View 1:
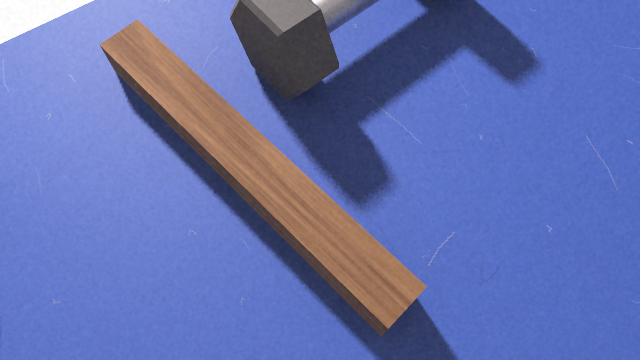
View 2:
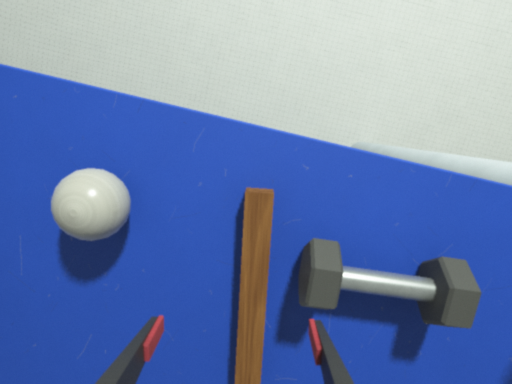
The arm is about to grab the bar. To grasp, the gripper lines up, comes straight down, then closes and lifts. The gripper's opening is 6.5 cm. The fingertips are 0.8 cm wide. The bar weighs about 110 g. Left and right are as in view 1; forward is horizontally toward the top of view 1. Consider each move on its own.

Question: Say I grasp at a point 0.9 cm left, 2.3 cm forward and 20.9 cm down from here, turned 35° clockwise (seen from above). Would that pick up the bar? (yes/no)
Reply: no

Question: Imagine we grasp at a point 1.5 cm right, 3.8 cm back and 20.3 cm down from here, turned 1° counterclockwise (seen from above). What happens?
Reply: A finger hits the bar on the way in.

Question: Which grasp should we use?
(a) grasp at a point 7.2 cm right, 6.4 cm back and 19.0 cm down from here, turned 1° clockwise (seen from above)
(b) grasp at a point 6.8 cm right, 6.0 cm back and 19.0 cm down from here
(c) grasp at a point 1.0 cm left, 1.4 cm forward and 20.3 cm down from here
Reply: (c)

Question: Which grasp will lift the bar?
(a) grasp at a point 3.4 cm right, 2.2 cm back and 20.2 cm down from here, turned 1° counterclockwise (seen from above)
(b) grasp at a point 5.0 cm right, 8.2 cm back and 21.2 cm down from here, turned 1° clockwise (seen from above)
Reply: (a)

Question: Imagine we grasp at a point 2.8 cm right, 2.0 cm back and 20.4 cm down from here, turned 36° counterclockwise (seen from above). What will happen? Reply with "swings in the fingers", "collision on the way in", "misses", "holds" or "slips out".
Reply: swings in the fingers
